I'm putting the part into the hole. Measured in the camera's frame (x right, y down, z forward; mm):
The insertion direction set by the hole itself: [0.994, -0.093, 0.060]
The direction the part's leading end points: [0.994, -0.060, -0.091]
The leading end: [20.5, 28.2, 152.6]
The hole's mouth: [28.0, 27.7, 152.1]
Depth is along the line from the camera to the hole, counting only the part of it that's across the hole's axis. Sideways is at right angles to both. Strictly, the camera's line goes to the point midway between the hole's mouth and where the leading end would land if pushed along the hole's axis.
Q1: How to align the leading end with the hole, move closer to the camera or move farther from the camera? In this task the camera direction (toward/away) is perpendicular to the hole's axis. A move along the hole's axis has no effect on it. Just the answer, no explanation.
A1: Closer
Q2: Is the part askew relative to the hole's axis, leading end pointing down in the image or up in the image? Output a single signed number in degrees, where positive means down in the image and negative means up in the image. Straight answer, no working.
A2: 3.6
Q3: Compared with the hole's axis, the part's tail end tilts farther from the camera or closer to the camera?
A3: Farther
